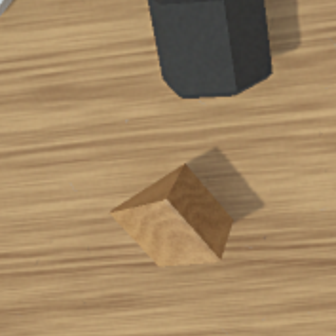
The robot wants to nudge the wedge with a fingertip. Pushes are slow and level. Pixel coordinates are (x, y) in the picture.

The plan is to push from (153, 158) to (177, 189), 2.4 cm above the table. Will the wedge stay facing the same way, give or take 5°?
No.
